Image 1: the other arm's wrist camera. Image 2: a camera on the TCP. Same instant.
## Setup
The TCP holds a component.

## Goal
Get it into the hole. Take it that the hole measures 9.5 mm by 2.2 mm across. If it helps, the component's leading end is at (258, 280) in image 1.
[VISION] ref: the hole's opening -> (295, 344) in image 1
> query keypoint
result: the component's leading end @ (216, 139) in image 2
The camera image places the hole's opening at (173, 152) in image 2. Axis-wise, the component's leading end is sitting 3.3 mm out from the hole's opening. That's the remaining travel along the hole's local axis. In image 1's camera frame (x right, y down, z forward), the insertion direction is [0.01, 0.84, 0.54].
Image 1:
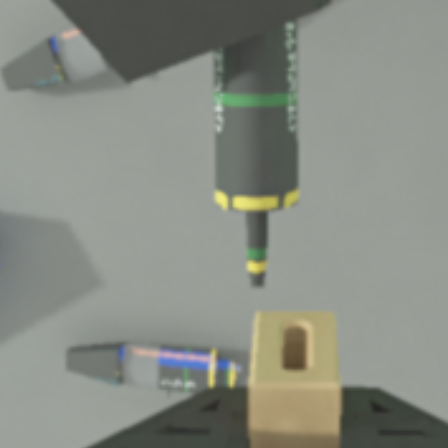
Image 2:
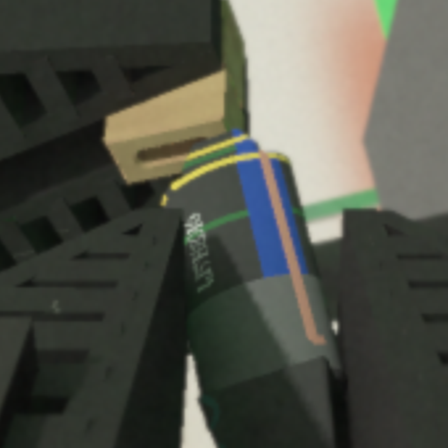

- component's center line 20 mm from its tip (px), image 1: (255, 51)
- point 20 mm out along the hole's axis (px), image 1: (297, 117)
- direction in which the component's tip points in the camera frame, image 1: [0.01, 0.93, 0.37]
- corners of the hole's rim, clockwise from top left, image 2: (134, 153), (207, 138), (213, 151), (140, 166)
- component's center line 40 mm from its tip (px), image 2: (281, 429)
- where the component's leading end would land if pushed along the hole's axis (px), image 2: (217, 120)
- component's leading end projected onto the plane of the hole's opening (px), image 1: (258, 313)

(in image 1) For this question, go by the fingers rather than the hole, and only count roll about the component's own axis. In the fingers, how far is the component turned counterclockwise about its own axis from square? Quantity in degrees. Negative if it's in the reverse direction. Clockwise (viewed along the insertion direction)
+16.9

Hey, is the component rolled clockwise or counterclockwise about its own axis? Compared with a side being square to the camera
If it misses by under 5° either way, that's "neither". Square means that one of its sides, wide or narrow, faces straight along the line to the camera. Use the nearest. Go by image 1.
neither

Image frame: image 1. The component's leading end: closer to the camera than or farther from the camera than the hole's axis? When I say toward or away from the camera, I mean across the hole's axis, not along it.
farther

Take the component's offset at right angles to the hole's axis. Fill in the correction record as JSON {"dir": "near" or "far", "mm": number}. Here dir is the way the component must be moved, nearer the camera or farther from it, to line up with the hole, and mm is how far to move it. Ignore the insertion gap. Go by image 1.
{"dir": "near", "mm": 6.7}

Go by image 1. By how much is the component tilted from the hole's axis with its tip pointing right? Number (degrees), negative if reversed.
+0.1

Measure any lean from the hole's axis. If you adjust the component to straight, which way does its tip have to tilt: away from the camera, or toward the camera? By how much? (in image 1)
Away from the camera, 10.6 degrees

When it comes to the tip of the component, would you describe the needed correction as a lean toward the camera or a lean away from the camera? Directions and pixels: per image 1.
Away

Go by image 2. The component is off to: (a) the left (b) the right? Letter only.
b

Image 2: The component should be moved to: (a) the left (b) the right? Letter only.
a
